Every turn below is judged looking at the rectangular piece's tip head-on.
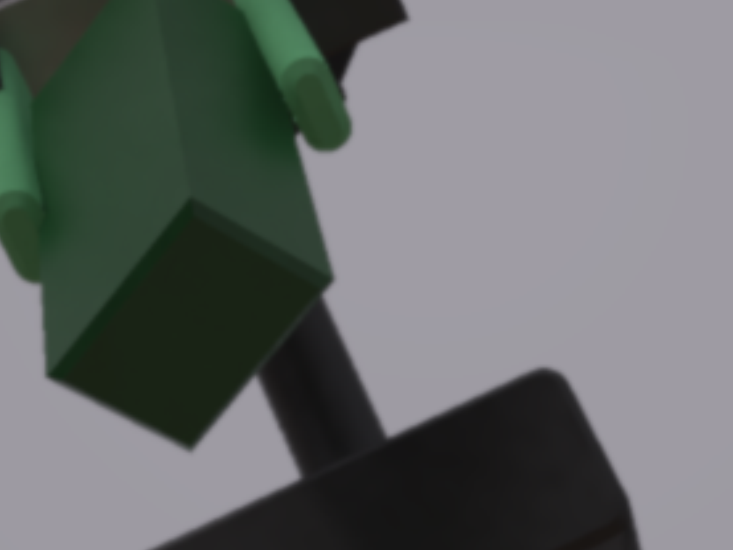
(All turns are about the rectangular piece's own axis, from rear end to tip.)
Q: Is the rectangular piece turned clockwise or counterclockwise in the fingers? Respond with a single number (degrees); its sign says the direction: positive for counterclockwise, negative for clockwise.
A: 32
